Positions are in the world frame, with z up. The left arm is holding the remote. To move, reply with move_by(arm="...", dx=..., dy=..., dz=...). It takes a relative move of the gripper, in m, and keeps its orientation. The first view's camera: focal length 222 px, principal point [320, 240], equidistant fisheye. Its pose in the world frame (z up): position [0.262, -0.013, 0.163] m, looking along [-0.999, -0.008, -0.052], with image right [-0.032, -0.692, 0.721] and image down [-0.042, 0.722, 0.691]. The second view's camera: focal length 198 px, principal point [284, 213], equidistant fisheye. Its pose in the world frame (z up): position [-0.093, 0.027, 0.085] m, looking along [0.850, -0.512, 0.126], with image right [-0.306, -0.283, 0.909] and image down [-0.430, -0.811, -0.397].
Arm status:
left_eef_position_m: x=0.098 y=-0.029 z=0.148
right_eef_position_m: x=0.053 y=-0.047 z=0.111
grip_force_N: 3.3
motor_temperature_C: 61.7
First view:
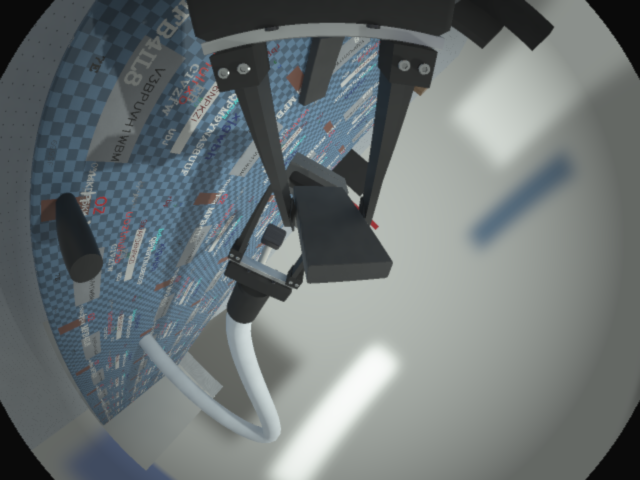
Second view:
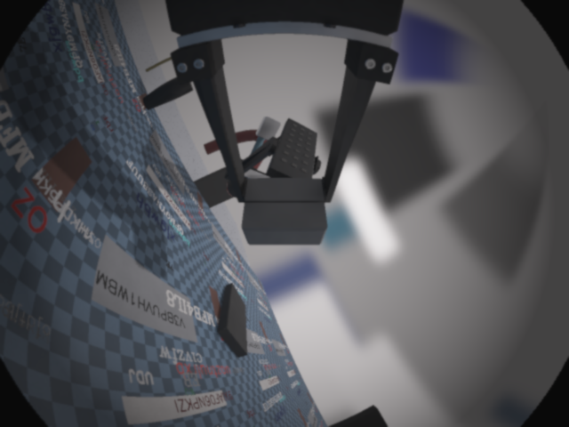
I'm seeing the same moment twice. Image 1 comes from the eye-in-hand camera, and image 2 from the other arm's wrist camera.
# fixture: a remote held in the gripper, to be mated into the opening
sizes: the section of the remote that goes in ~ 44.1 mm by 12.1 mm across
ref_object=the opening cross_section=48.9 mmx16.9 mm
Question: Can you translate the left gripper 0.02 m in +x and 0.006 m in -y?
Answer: move_by(arm="left", dx=0.020, dy=-0.006, dz=0.000)

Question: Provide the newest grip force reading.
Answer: 3.3 N
